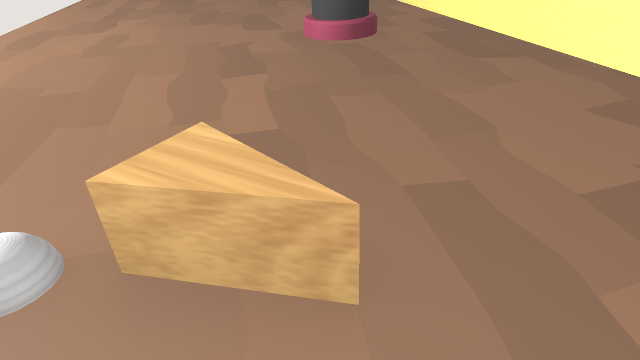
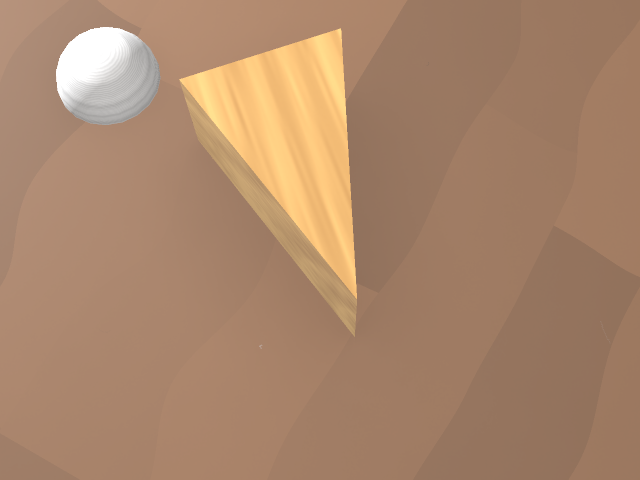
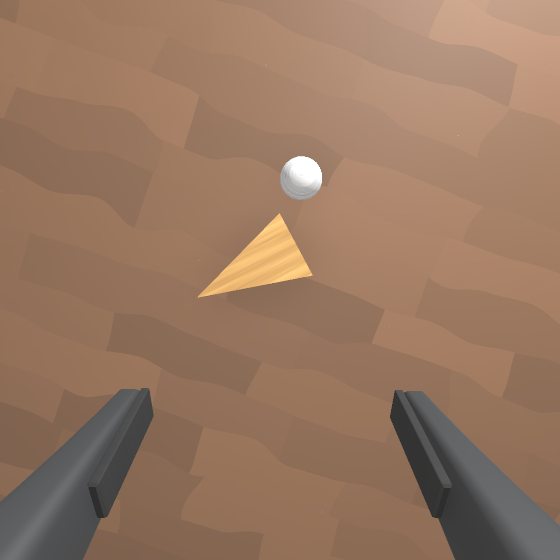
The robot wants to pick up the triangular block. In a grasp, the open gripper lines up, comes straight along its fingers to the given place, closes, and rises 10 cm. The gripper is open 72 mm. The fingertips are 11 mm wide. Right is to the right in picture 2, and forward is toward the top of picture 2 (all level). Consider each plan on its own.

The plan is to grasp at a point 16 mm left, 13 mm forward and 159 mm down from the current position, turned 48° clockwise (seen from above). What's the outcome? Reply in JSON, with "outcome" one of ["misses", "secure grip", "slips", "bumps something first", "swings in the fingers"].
{"outcome": "bumps something first"}

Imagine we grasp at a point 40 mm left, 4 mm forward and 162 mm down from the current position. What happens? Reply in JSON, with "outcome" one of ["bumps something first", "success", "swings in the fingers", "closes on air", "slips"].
{"outcome": "bumps something first"}

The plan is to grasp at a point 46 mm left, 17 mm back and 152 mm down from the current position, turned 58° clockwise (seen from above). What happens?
It's held firmly, and lifts cleanly.

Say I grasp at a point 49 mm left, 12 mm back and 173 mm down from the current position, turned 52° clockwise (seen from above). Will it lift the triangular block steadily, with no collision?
Yes.
